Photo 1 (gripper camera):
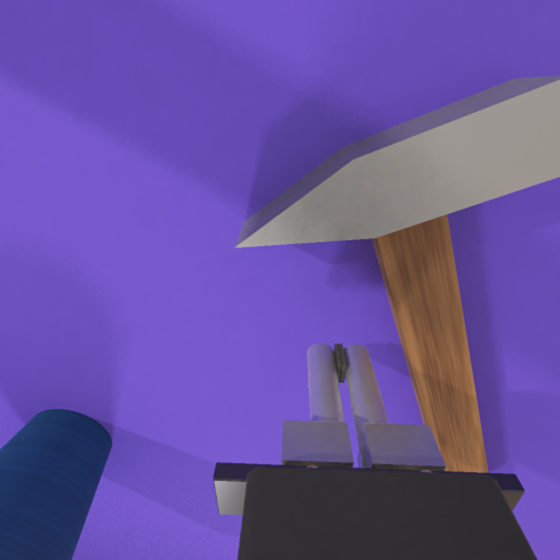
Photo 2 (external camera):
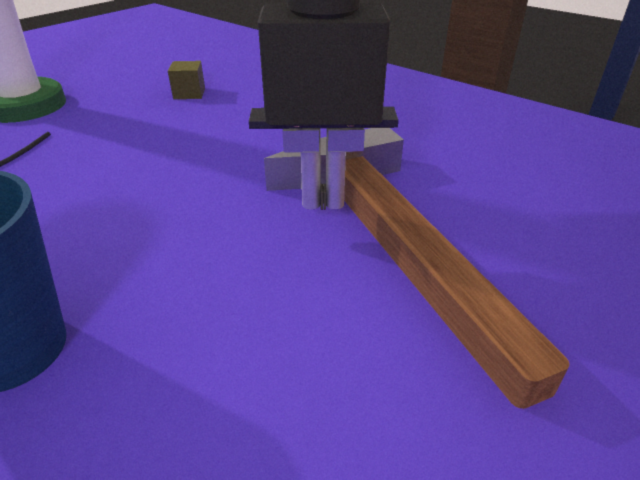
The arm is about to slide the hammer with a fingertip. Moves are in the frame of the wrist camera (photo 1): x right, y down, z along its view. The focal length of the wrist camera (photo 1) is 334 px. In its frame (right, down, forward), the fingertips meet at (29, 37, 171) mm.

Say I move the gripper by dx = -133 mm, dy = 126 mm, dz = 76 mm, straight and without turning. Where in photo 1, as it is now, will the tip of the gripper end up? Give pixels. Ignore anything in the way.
(139, 500)

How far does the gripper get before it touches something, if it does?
About 144 mm
